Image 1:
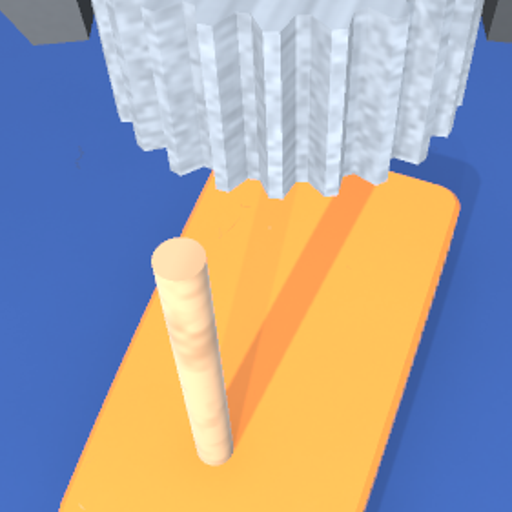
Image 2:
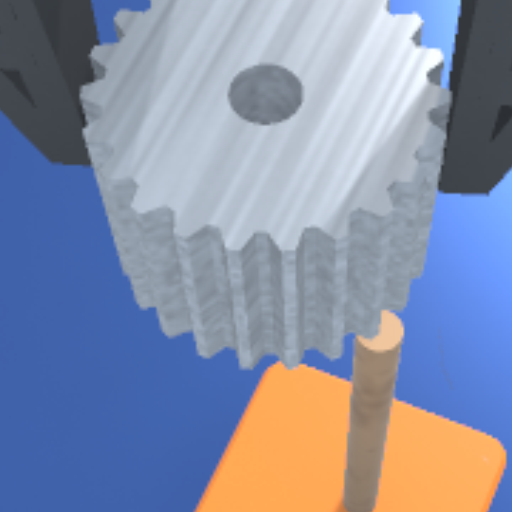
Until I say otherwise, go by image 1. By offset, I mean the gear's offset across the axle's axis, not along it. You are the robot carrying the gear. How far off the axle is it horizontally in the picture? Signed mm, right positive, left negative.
+11.3 mm

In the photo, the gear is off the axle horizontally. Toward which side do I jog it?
The left side

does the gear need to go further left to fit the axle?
yes

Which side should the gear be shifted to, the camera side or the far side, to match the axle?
The camera side, 3.4 mm.

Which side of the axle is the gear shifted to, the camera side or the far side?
The far side, 3.4 mm.

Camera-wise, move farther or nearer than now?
Nearer
